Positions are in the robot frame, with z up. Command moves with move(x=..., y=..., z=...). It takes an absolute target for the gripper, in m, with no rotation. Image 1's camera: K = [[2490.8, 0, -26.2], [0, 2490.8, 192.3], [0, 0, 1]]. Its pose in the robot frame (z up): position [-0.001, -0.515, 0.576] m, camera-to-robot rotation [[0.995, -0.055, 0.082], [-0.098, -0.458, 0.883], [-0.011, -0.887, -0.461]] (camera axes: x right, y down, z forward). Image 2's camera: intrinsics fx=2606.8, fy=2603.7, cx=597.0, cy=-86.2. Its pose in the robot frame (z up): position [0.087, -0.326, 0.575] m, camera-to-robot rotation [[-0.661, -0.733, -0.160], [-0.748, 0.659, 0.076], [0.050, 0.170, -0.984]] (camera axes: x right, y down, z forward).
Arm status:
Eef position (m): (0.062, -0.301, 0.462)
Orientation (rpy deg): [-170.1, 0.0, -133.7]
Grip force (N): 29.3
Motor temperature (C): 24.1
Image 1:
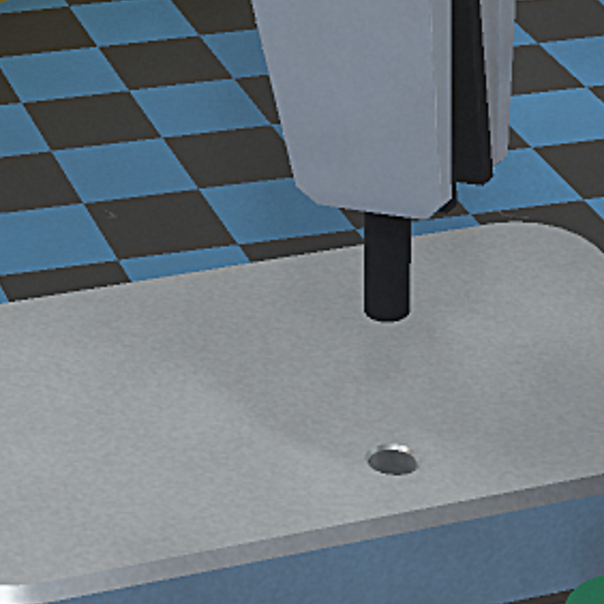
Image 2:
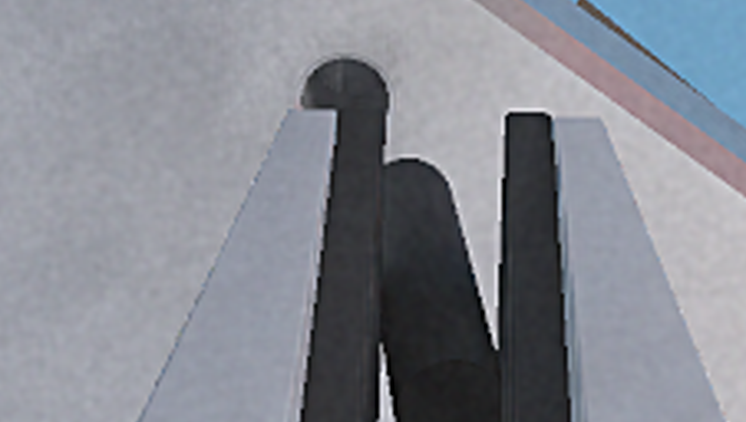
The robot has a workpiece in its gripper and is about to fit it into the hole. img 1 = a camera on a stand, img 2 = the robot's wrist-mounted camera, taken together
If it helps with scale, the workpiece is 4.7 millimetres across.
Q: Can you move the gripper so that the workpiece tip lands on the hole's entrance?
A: move(x=0.065, y=-0.298, z=0.442)
